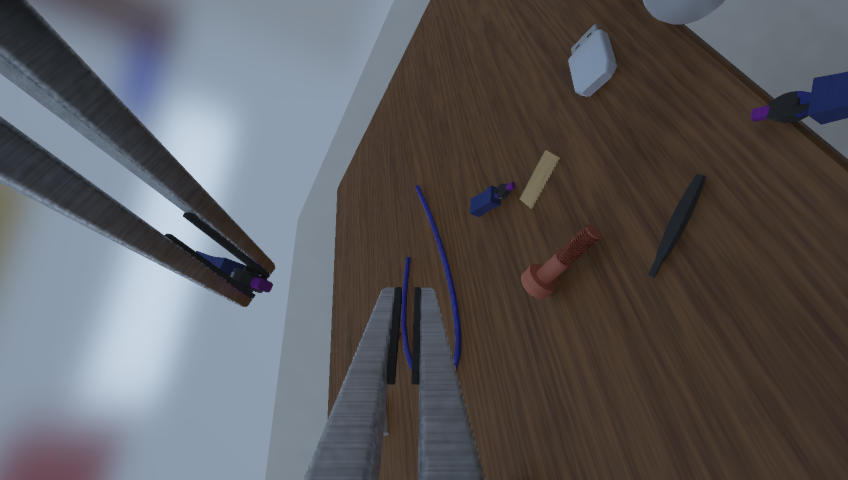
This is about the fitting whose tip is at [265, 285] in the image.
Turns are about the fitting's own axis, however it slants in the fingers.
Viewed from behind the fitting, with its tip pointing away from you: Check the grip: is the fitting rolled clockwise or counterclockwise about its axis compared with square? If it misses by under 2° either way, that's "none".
Clockwise
